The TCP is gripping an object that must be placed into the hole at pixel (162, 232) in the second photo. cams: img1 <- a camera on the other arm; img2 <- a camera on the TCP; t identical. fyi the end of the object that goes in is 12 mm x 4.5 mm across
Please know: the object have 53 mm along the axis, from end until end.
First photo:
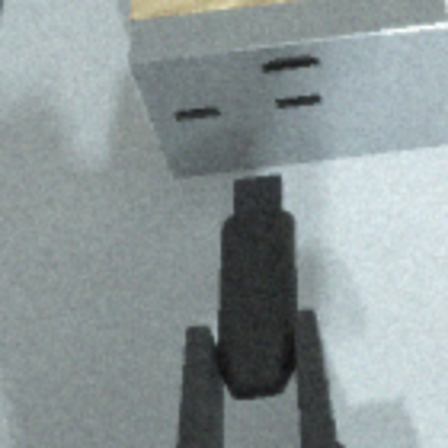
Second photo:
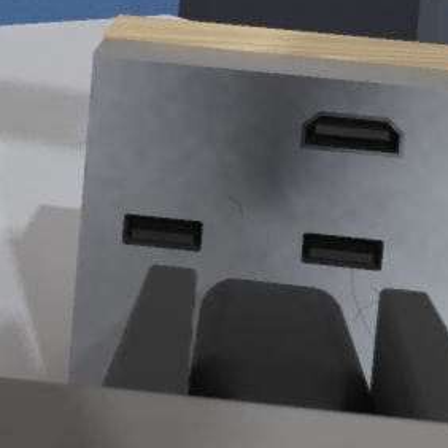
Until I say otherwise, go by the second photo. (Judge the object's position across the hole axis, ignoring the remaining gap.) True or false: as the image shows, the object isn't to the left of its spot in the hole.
True
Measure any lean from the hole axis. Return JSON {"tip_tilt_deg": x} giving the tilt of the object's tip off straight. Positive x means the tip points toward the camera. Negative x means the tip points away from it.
{"tip_tilt_deg": -9.8}
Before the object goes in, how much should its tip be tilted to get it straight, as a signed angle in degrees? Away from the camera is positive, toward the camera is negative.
-9.8°
